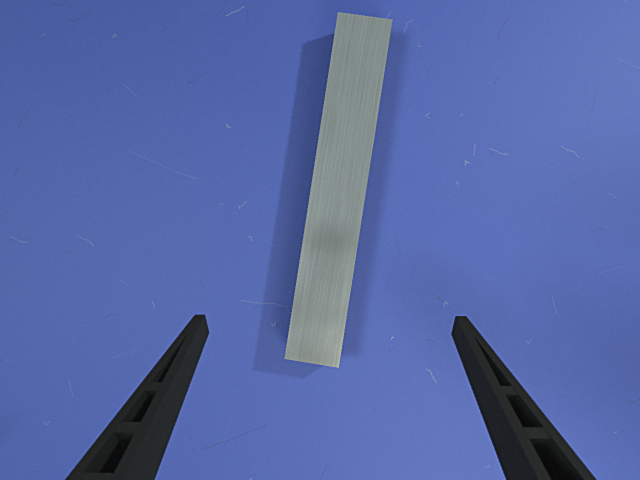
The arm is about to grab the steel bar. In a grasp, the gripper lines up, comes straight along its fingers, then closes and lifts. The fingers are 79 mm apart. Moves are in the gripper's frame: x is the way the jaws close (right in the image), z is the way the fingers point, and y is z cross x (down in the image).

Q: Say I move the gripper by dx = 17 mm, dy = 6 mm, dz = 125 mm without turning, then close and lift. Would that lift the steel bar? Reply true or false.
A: true

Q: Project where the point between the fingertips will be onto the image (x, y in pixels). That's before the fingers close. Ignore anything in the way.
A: (354, 192)

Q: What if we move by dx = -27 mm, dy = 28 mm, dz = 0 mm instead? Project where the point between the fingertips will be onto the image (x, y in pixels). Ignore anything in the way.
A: (255, 382)

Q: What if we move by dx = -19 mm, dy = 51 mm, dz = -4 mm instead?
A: (281, 429)
